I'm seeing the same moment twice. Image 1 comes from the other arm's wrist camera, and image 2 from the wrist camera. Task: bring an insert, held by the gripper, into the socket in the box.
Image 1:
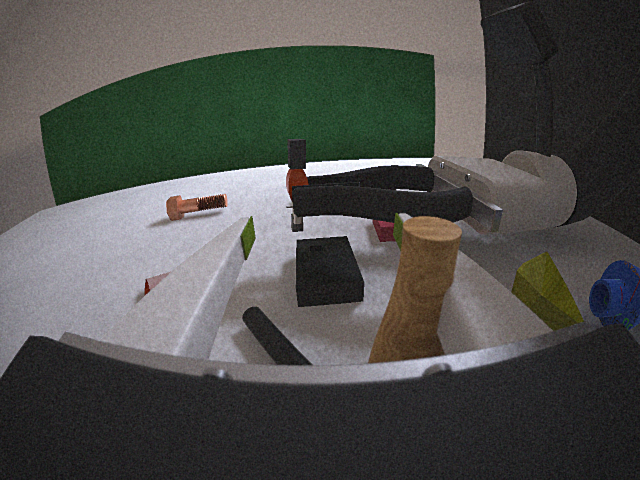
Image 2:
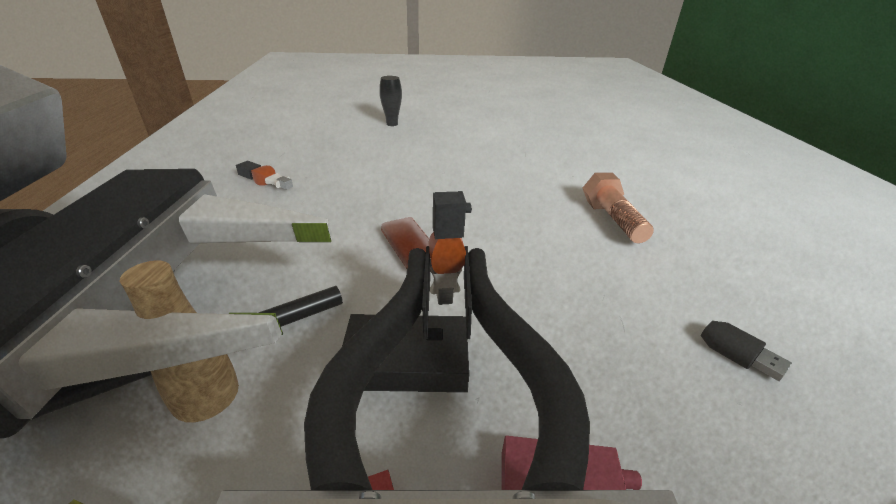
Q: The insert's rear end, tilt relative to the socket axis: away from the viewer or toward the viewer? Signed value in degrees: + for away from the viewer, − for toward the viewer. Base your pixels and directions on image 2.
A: -4
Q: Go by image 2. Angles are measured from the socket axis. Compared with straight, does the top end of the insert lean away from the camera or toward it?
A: toward
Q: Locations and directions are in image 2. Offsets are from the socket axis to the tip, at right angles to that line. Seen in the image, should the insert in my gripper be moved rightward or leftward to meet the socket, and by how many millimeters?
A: Leftward, 4.4 mm
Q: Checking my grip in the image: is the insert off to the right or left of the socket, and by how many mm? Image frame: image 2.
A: Right, 4.4 mm
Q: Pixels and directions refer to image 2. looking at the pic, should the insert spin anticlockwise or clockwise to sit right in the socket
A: clockwise
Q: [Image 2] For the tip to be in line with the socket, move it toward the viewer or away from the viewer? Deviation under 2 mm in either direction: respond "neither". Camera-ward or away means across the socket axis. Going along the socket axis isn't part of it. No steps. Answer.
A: Toward
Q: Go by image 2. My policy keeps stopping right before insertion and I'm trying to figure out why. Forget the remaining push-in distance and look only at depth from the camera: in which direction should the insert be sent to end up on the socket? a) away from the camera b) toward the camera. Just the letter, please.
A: b
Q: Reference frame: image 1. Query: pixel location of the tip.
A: (297, 229)
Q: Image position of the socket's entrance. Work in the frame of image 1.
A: (316, 248)
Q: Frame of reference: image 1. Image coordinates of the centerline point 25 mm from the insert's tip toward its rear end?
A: (296, 191)
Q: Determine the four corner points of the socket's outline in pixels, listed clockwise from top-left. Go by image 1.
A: (309, 246), (321, 245), (322, 250), (310, 251)
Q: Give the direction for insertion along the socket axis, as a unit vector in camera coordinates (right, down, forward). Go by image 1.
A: [0.05, 0.90, 0.43]
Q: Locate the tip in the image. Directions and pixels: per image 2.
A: (444, 299)
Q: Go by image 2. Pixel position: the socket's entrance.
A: (434, 334)
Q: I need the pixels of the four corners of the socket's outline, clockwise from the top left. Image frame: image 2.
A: (426, 327), (442, 328), (442, 340), (425, 340)
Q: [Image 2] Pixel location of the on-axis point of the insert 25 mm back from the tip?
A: (446, 258)
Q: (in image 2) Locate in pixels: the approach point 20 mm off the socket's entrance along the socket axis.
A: (434, 302)
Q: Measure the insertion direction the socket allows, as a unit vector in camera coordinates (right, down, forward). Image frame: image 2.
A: [-0.03, 0.81, 0.58]
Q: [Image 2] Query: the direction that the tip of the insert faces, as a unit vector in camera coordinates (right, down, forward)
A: [-0.04, 0.77, 0.63]
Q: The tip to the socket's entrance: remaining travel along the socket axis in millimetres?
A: 11.8 mm
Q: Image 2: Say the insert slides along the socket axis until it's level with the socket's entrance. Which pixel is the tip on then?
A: (444, 317)
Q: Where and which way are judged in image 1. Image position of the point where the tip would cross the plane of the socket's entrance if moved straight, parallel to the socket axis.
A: (298, 246)
